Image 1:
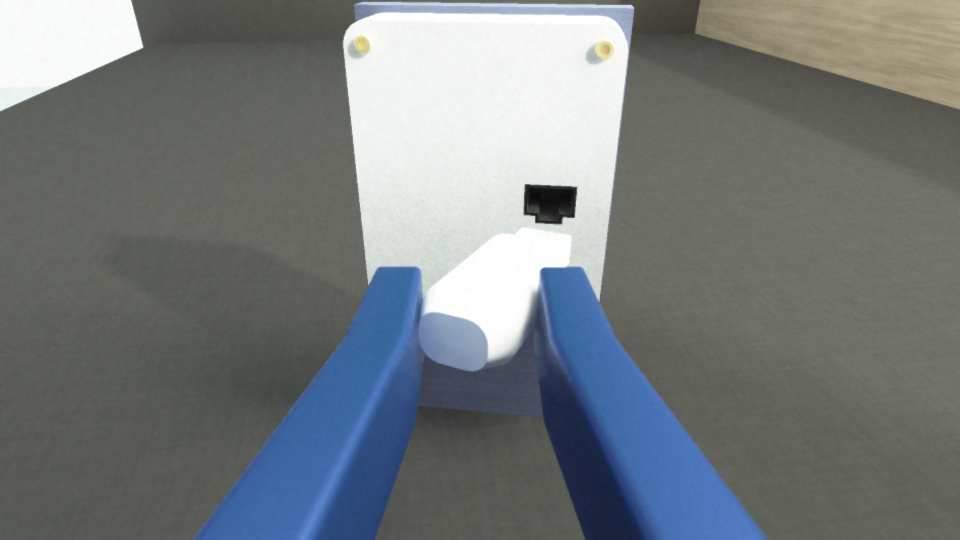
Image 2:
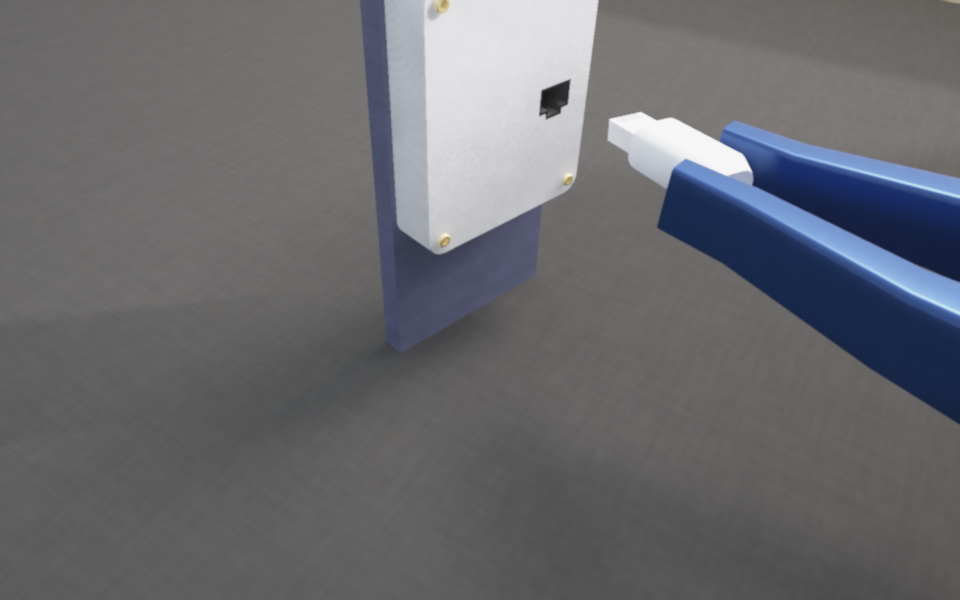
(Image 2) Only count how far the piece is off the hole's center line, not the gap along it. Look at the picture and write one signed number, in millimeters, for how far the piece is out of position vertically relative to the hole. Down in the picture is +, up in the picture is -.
-0.7 mm
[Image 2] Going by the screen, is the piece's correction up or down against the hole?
The correction is down on the screen.
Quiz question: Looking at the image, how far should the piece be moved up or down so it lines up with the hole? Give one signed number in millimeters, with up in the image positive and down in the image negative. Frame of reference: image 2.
-0.7 mm
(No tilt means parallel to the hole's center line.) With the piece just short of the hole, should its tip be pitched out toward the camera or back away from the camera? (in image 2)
Out toward the camera
